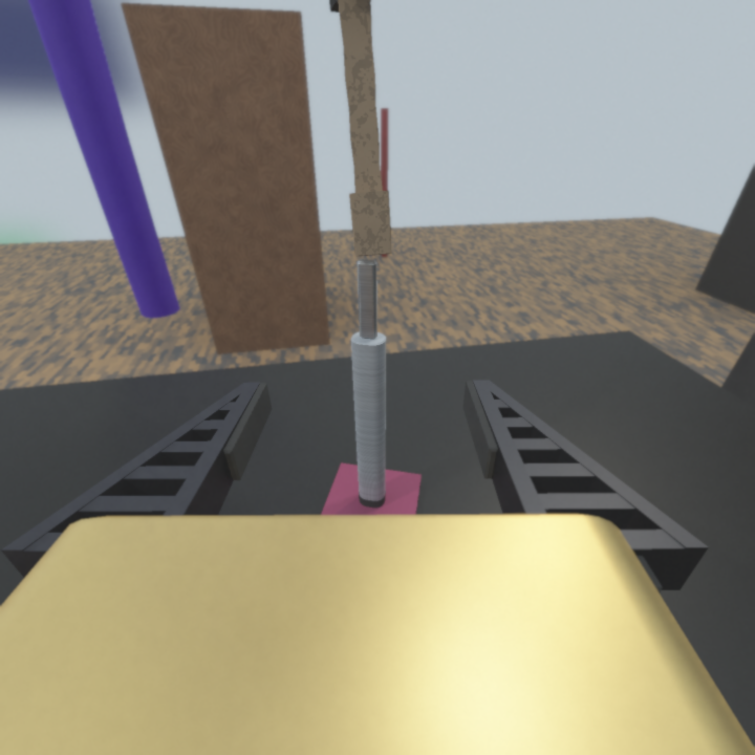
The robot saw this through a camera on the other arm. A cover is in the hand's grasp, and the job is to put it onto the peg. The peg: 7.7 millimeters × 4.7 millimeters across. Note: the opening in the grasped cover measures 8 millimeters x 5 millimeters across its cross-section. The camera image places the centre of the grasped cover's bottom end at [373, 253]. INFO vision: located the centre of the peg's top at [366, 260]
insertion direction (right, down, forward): [0.00, 0.83, 0.56]
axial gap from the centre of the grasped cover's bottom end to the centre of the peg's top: 2 mm
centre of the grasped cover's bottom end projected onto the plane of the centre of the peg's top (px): [373, 259]
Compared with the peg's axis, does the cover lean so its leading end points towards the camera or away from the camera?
towards
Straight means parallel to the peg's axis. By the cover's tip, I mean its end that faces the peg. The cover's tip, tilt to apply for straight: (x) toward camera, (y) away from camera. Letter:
y
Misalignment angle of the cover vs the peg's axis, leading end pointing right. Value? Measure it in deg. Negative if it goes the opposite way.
3.6
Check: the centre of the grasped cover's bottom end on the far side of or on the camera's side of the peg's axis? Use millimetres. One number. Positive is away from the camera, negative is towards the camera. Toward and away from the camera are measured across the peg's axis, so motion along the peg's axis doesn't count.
1
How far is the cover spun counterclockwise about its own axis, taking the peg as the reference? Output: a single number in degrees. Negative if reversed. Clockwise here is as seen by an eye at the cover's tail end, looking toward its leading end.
14.3
